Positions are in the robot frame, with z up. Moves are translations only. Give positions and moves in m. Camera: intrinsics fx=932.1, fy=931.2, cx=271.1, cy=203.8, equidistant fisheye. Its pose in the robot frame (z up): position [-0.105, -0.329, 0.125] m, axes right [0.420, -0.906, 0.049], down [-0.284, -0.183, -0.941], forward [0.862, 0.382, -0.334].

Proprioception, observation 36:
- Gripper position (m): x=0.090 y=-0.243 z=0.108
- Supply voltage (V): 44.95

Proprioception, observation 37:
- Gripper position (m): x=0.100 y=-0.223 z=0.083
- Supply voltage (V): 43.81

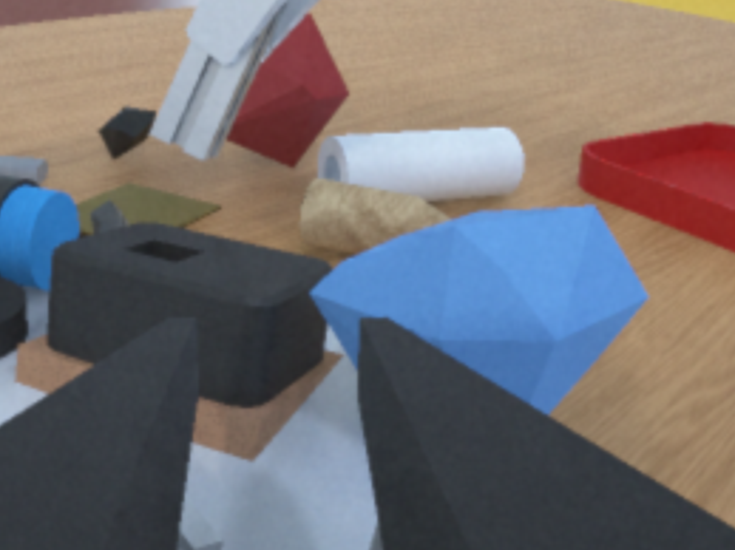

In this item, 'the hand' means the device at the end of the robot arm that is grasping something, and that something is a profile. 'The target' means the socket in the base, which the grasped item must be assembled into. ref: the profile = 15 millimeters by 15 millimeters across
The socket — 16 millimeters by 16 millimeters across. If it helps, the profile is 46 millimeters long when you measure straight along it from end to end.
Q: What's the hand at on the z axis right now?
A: 0.083

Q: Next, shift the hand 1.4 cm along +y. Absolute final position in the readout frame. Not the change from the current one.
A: x=0.100 y=-0.209 z=0.083
